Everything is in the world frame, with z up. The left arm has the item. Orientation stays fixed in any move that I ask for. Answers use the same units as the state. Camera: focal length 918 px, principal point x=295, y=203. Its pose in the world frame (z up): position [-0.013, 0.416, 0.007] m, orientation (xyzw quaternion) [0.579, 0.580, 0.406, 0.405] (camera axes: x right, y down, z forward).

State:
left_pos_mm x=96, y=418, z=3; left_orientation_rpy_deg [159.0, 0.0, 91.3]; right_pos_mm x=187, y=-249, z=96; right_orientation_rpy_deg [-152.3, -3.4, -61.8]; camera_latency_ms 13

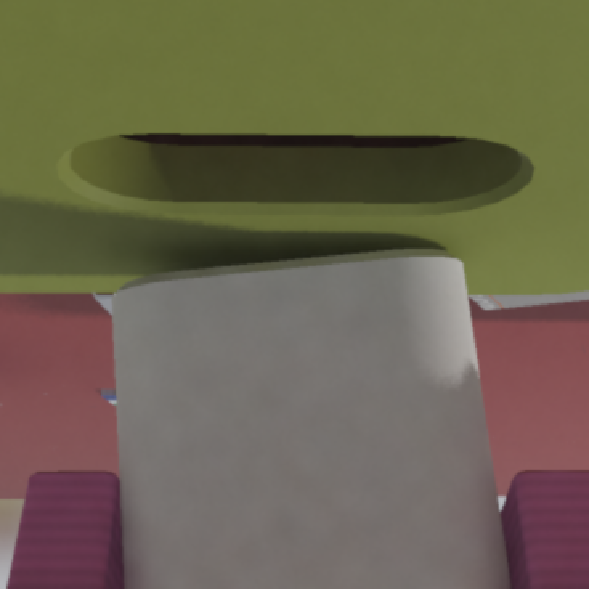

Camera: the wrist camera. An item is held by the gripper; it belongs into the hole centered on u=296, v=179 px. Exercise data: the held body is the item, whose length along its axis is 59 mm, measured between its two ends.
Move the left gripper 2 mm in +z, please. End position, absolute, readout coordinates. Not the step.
x=96, y=418, z=5
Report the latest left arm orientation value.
[159.0, 0.0, 91.3]
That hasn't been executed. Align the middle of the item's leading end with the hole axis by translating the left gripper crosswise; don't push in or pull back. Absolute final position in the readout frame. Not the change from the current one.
x=71, y=419, z=3
